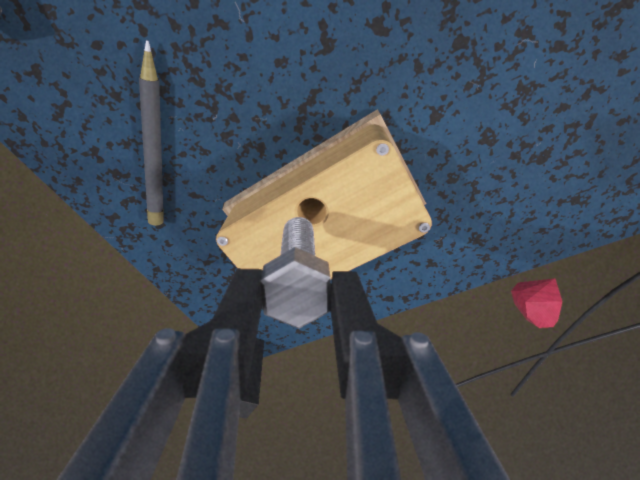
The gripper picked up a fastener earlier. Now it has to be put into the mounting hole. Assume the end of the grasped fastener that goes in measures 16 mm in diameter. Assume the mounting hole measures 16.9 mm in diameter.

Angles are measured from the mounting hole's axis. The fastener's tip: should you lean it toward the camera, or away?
toward

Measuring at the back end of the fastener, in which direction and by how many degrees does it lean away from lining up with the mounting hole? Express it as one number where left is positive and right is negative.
-3°

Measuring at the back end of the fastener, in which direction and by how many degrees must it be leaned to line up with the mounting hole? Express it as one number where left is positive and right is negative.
+3°

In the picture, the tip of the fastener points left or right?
left

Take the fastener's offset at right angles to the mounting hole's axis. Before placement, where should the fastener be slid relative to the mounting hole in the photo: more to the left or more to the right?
It should be slid more to the right.
